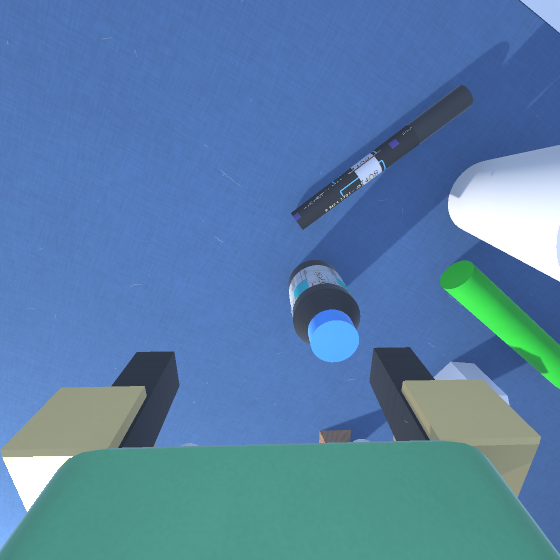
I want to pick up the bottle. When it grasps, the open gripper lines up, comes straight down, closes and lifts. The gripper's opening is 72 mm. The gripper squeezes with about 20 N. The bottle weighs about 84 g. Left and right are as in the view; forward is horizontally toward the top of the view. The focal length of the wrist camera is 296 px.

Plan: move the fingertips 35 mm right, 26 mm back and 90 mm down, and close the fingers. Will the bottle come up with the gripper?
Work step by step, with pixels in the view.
Open fingertips: [272, 316] and [376, 315]
Their height above the table: 55 mm
Way in: clear.
The fingers overlap it by 36 mm from their tips.
Width at the pads: 44 mm
Once gripped, the pads press on it head-on.
Weight: about 84 g
Center of mass: [321, 304], 2 mm horizontally from the middle of where it's gripped
The pads can hold that.
Answer: Yes
